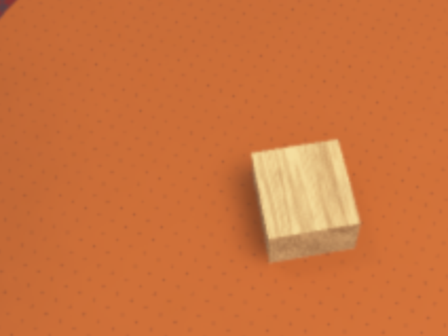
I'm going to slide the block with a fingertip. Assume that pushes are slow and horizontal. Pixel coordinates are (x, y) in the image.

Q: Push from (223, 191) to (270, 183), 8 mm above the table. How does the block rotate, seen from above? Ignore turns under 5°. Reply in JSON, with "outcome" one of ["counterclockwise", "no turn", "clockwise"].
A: {"outcome": "clockwise"}
